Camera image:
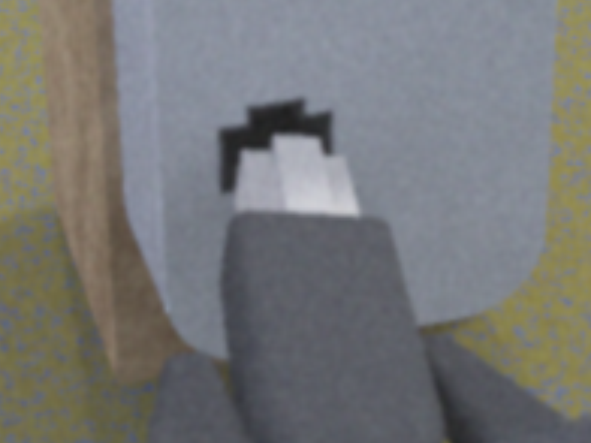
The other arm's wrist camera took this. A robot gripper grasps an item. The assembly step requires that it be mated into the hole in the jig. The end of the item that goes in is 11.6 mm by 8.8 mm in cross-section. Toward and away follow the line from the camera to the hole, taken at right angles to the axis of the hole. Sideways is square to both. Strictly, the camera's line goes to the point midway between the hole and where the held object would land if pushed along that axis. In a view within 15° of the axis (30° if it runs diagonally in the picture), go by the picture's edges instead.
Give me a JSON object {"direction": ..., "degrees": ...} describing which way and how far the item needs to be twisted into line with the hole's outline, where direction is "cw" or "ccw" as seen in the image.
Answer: {"direction": "ccw", "degrees": 8}
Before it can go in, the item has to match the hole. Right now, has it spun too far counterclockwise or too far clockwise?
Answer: clockwise
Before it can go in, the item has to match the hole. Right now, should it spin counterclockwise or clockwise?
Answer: counterclockwise
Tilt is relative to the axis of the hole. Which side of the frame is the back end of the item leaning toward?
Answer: Left
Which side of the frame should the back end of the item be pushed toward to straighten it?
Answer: Right
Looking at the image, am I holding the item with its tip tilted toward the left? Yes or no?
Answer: No
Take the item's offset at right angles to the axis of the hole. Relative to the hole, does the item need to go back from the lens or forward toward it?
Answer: Forward toward the lens, 1.9 mm.
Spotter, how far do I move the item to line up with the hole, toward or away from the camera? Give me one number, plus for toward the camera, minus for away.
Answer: +1.9 mm
